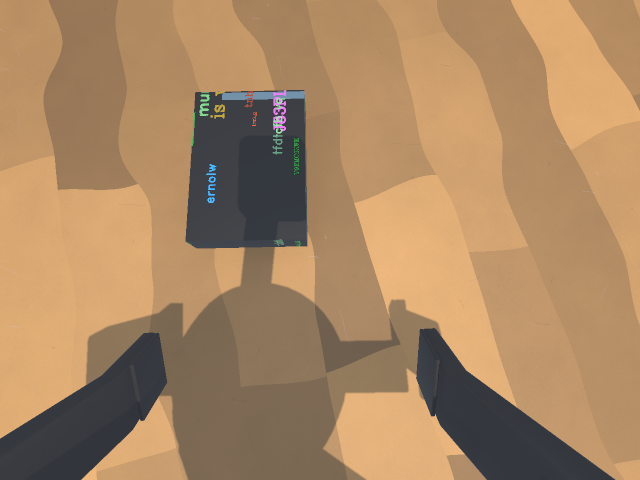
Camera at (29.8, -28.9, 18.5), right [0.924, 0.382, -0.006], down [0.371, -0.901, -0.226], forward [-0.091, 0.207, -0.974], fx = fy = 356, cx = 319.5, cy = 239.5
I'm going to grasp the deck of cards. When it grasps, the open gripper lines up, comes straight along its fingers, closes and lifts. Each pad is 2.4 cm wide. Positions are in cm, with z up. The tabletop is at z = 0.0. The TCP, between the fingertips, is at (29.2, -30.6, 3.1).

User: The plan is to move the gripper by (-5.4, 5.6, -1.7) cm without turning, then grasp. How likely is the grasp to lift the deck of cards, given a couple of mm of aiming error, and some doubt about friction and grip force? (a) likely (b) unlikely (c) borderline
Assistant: a
